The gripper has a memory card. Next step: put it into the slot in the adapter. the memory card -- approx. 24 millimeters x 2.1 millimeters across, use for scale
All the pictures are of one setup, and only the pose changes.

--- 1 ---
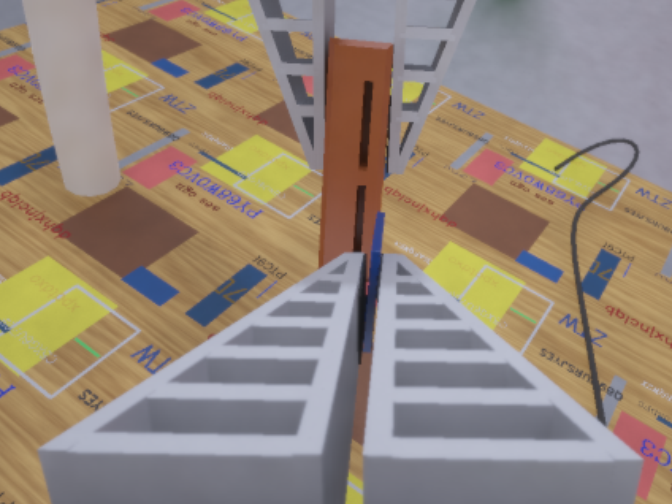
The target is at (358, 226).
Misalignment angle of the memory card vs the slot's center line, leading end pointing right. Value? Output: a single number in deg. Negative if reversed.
0
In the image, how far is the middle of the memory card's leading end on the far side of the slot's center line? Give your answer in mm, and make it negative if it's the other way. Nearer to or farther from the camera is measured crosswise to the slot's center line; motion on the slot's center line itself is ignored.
2
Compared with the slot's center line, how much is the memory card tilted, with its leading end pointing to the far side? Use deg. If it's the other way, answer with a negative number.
0
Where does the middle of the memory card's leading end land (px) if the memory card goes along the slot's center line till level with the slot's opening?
(379, 238)

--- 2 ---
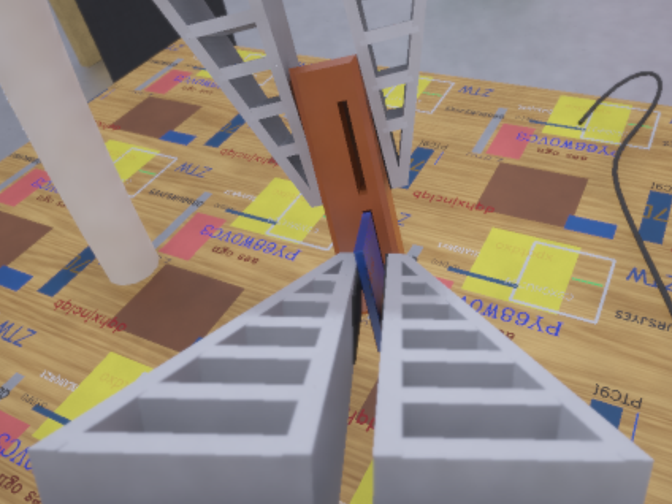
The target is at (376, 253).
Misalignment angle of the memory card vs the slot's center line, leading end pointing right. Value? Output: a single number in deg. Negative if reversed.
0
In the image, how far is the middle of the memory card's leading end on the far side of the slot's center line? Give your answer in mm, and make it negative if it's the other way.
0
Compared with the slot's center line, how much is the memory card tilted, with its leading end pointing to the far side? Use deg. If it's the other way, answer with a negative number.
0
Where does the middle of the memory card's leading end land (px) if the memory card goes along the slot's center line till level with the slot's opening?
(376, 253)

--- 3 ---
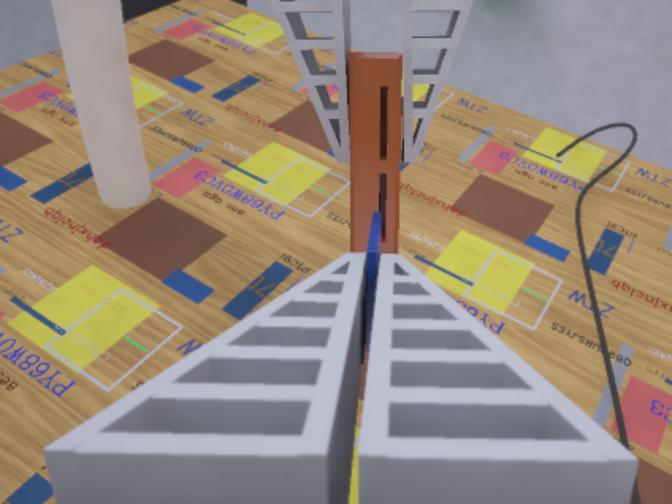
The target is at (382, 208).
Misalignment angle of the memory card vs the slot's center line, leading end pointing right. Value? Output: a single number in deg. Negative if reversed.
0
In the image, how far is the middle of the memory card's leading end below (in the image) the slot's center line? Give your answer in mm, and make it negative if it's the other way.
0
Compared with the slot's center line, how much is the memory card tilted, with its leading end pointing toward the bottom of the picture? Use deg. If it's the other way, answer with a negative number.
0
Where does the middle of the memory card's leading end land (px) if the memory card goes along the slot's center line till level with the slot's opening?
(382, 208)

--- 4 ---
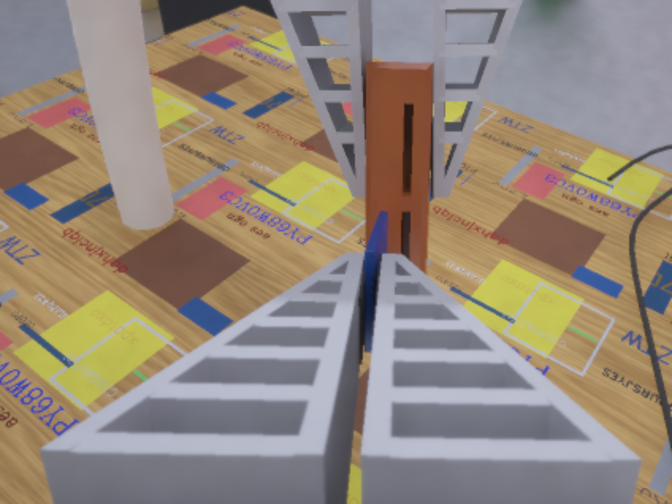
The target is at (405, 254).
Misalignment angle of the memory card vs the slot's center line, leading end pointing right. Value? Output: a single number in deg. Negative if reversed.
-1
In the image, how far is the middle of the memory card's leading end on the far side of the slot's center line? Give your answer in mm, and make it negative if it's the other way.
0
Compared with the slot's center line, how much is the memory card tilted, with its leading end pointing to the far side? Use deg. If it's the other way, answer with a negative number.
-2
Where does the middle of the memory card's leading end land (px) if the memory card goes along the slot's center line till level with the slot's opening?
(385, 247)

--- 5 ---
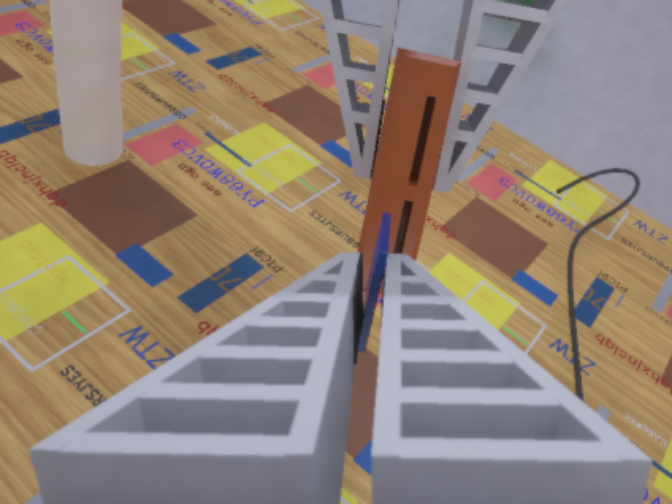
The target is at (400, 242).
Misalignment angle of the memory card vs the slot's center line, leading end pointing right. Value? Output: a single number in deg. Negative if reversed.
0
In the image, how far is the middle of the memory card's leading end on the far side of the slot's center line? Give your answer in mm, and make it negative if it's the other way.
1
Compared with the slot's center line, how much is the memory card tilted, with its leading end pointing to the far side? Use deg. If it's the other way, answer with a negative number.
0
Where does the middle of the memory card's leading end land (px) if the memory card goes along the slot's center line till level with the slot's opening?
(378, 243)

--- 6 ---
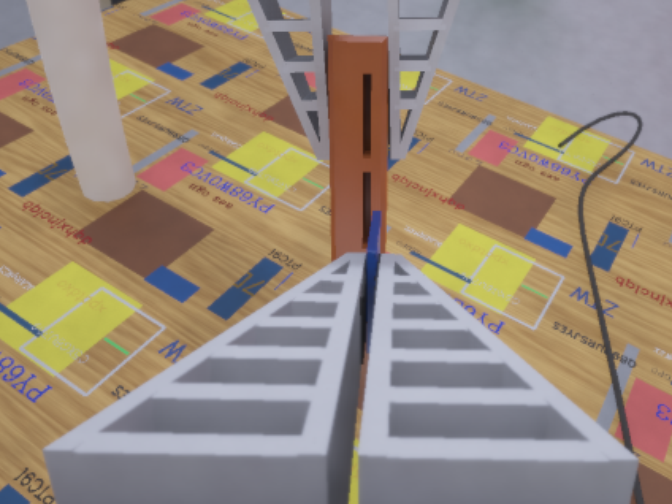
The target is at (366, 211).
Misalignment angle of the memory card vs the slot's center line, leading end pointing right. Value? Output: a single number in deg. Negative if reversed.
0
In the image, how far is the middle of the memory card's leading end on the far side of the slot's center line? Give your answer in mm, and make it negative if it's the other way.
3
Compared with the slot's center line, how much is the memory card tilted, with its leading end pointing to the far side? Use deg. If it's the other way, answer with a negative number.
0
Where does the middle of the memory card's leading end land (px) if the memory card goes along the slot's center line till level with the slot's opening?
(380, 223)

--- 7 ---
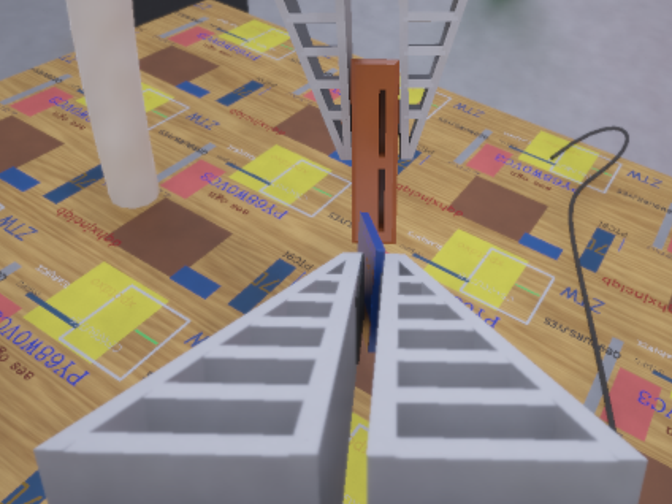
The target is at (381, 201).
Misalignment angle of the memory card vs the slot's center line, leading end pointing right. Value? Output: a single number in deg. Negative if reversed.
-10
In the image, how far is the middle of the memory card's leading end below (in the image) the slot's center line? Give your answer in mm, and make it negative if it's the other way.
-2
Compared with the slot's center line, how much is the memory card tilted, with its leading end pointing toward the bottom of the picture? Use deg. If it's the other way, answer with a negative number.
0
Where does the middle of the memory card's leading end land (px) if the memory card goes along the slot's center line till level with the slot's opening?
(372, 196)

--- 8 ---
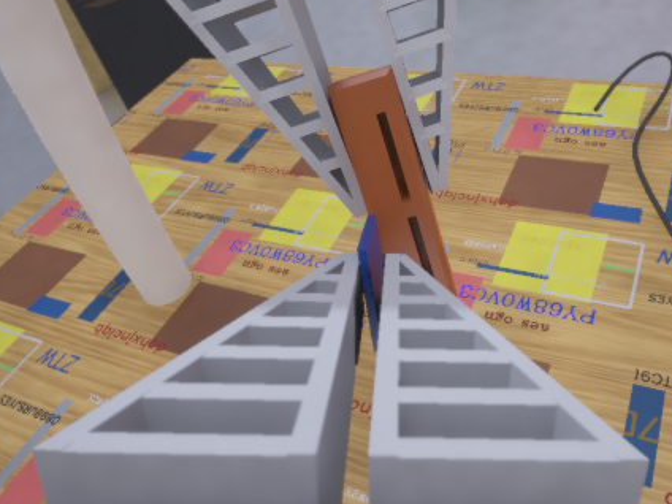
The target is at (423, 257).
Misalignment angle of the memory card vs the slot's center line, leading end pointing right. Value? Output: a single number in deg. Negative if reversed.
1
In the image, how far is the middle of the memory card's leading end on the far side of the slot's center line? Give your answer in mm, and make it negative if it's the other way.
-2
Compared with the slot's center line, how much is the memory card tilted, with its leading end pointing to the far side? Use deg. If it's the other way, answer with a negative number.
2
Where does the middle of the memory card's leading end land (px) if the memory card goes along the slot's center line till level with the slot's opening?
(379, 252)
